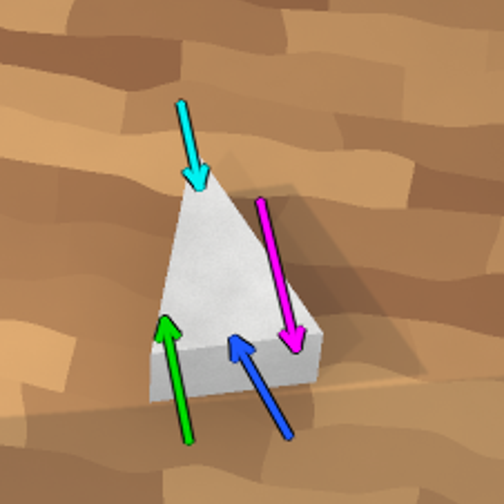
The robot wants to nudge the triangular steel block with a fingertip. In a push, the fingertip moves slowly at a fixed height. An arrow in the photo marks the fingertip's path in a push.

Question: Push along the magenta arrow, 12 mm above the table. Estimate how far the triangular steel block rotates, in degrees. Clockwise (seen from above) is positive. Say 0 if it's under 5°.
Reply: 10

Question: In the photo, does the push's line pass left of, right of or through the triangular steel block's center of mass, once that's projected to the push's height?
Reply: Right of it

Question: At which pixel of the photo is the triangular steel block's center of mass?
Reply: (220, 299)

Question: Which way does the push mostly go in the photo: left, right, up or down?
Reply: down
